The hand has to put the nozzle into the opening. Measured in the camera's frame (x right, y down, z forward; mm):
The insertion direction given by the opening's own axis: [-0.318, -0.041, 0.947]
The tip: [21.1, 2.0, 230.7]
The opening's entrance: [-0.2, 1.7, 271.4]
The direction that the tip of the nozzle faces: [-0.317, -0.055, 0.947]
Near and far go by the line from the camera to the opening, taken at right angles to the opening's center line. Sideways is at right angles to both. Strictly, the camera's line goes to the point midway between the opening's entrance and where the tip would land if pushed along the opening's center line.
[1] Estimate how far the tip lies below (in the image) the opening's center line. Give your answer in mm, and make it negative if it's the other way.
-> -2
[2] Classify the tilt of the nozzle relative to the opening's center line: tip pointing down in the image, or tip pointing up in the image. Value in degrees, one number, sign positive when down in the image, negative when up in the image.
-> -1
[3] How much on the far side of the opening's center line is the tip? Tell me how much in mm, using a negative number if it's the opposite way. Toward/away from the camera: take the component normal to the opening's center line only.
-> 7
